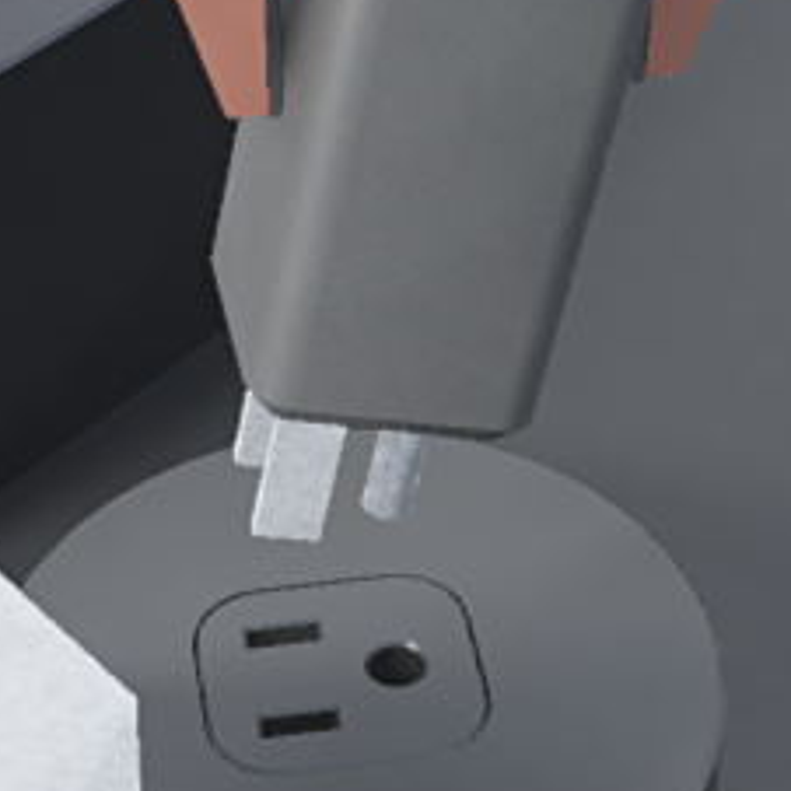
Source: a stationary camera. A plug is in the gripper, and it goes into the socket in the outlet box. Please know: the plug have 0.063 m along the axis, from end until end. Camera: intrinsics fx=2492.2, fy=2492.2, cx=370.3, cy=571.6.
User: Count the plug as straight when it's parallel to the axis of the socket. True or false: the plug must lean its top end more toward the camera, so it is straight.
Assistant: True
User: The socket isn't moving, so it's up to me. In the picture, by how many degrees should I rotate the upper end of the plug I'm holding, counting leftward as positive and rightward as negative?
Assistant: 13°
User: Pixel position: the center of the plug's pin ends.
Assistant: [326, 505]
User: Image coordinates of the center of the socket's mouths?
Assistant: [340, 670]
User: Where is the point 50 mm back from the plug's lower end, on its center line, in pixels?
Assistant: [444, 16]
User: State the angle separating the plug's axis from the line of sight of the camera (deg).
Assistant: 60 degrees
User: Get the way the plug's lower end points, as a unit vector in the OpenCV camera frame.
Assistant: [-0.21, 0.83, 0.52]
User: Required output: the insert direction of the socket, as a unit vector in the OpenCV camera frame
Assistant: [0.01, 0.72, 0.69]
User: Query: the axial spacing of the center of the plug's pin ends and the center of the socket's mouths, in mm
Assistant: 23.0 mm
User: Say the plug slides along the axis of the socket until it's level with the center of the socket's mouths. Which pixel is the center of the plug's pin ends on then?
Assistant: [331, 671]
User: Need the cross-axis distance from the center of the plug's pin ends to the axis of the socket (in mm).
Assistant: 0.9 mm
